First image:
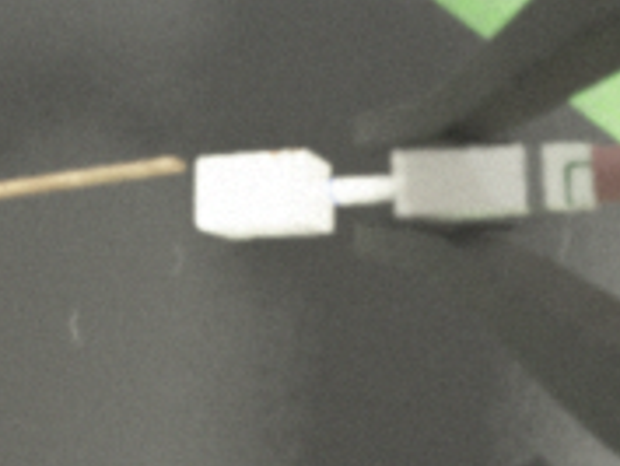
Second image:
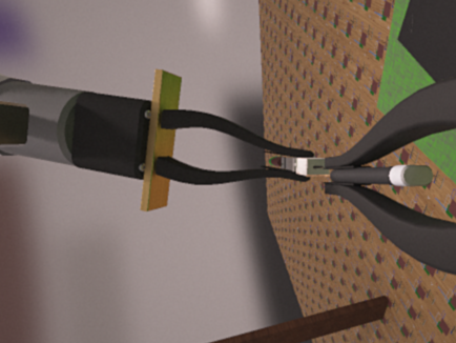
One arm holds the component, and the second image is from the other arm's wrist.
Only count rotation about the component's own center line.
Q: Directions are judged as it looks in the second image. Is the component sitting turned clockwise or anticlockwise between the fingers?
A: anticlockwise
